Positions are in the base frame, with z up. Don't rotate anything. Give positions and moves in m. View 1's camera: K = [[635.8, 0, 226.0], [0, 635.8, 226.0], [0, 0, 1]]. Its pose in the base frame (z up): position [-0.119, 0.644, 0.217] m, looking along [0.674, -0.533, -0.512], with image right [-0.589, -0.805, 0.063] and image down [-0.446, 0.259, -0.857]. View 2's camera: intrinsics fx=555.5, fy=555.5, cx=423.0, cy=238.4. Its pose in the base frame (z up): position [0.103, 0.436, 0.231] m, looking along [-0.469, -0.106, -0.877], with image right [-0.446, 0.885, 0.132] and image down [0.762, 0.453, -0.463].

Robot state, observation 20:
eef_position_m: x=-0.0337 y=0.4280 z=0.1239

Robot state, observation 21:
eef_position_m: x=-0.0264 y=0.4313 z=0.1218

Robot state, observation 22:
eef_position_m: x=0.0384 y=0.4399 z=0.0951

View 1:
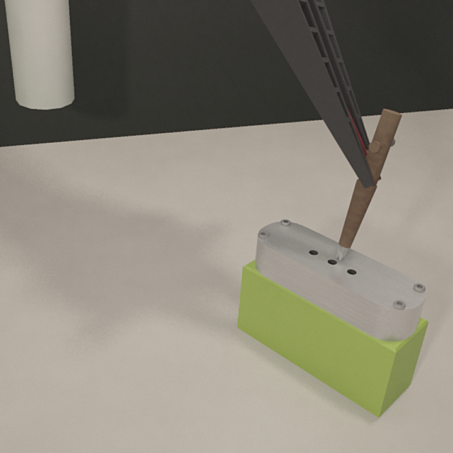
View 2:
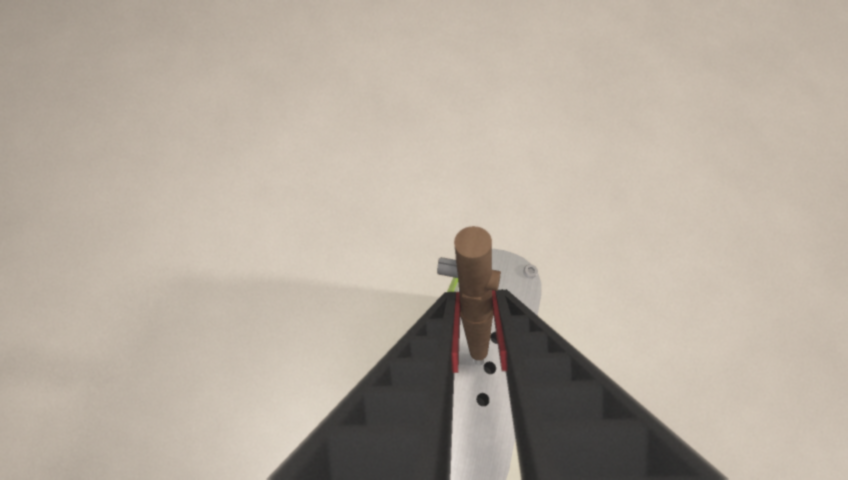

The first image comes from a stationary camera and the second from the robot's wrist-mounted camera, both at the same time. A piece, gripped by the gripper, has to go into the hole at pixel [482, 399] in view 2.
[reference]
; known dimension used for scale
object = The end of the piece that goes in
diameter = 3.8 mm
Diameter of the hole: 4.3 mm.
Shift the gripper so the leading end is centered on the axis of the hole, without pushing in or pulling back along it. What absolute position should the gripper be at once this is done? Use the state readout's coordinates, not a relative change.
x=0.0491 y=0.4461 z=0.0951
